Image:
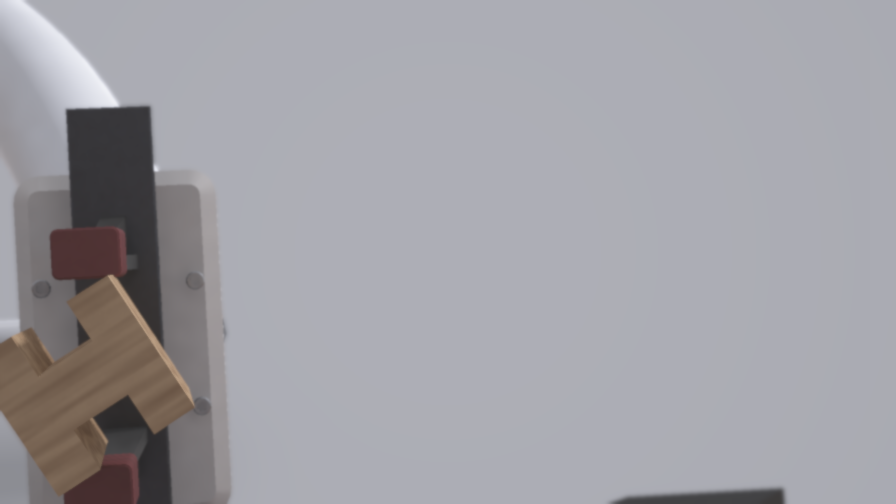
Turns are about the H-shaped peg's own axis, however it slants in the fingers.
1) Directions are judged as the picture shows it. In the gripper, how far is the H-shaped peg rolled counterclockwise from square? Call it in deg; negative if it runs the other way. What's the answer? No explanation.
30

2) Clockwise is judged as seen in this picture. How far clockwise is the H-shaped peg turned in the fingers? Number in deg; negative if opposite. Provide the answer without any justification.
-30

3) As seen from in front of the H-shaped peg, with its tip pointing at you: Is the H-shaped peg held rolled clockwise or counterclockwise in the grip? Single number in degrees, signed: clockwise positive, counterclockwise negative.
-30
